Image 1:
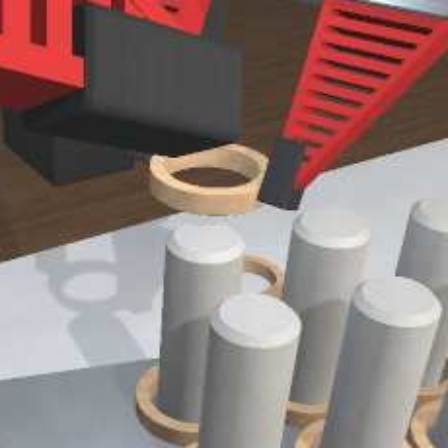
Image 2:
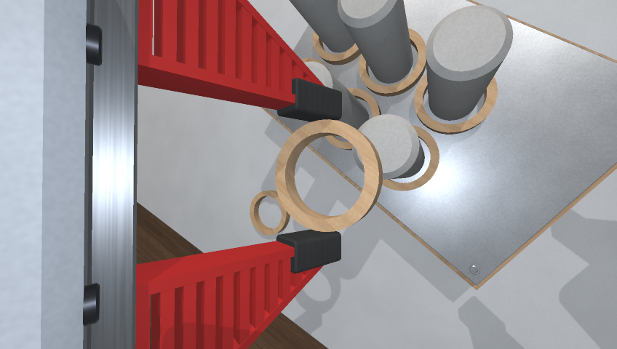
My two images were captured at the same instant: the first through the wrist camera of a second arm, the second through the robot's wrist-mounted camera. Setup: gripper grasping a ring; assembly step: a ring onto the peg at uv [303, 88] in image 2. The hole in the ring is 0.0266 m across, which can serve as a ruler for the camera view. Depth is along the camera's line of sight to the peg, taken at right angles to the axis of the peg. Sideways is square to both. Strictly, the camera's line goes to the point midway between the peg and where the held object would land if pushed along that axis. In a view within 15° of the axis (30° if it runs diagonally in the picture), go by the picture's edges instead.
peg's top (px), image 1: (332, 222)
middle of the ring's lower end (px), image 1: (210, 187)
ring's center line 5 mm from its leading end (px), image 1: (211, 170)
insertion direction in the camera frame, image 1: [-0.02, 0.81, 0.59]
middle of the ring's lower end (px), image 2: (329, 175)
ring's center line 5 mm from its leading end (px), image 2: (323, 175)
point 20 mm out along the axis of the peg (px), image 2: (273, 67)
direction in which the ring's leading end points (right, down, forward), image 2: [0.45, 0.01, 0.90]
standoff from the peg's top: 5.2 mm
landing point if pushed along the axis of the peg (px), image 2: (334, 175)
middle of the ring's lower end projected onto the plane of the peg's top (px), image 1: (208, 203)
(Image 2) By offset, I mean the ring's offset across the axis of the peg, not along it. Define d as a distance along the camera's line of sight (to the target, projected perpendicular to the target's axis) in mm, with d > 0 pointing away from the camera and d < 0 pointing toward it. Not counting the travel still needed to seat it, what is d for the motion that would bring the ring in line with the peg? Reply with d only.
24.5
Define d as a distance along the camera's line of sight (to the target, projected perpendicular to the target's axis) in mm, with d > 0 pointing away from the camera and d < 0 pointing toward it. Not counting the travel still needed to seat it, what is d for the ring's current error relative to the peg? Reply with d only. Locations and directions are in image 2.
-24.5
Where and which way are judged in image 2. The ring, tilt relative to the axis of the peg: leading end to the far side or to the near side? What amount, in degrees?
0.0°
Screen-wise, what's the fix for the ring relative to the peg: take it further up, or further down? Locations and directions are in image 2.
Take it further up on the screen.
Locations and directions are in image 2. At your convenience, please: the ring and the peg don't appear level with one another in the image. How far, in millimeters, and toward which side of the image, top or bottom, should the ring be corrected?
Toward the top, 24.7 mm
